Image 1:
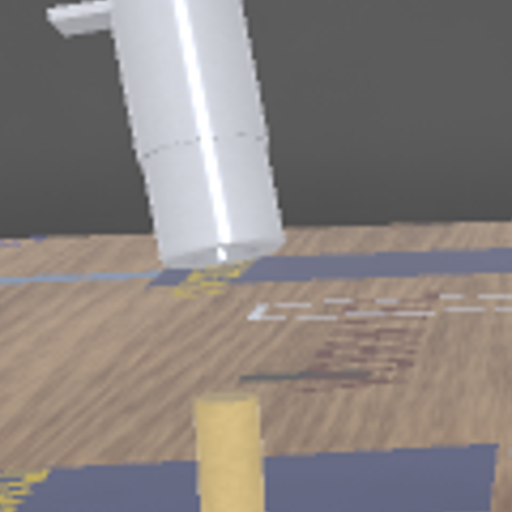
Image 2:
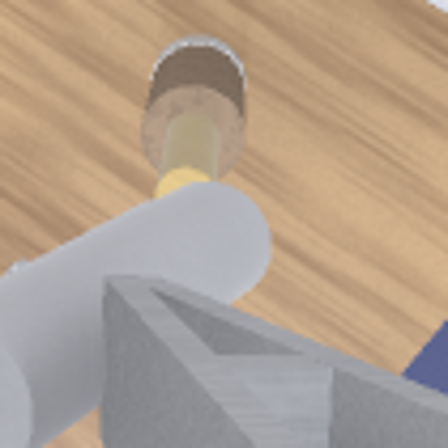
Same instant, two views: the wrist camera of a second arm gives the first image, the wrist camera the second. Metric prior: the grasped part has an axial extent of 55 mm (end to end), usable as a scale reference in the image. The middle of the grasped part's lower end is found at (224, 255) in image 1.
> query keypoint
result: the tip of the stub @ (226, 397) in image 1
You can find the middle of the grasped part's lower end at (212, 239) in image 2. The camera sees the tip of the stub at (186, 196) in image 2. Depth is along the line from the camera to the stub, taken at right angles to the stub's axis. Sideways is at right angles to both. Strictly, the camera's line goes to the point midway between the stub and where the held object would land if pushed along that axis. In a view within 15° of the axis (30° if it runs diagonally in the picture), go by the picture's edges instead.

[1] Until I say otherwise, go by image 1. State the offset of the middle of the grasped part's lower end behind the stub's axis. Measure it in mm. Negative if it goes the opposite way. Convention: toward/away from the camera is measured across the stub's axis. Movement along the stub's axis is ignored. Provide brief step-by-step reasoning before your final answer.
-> Image 1: leading end at (224, 255), stub at (226, 397)
Image 2: leading end at (212, 239), stub at (186, 196)
Let g be the gap along the axis, d the offset away from image 1's camera, and s the offset to the right in image 1
s ≈ 0.7 mm
In image 1 it looks 14.3 mm out along the axis: 0.98 g + 0.18 d = 14.3
In image 2 it looks 2.9 mm across the axis (right is positive): -0.93 d + 0.36 s = 2.9
Solving: g = 15.1 mm, d = -2.8 mm
Answer: -2.8

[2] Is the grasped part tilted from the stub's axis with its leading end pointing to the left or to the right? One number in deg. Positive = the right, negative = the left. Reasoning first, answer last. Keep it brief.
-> Leading end at (224, 255)
20 mm back along its center line: (187, 65)
If it were straight, that would be at (212, 57)
The difference has a component of 25.8 px to the left
At about 10.6 px/mm, that's 25.8 / 10.6 = 2.4 mm
Its rear end leans asin(2.4 / 20) = 7° that way, so its leading end points to the right
Answer: 7

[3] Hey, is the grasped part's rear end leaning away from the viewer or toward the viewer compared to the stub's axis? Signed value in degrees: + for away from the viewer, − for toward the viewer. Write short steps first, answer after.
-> If it were straight, the grasped part would be seen about 83° from end-on
It's seen about 100° from end-on
Its rear end leans 100 - 83 = 17° away from the viewer, so its leading end points toward the viewer
Answer: 17
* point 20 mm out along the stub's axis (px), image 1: (214, 204)
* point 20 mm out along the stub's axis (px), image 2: (181, 245)
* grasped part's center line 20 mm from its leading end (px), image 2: (135, 287)
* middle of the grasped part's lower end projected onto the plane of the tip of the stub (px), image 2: (213, 203)
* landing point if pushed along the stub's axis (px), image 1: (233, 401)

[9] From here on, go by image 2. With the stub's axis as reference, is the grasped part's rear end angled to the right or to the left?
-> left

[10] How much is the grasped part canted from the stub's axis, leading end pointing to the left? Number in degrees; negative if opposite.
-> -18
